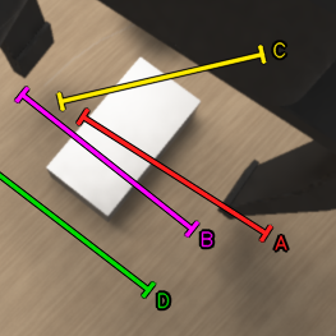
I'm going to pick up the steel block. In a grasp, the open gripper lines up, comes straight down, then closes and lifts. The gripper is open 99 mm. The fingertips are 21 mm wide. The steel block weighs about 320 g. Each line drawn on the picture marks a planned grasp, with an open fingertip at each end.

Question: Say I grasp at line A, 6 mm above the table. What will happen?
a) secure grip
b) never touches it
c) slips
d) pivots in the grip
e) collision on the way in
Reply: a
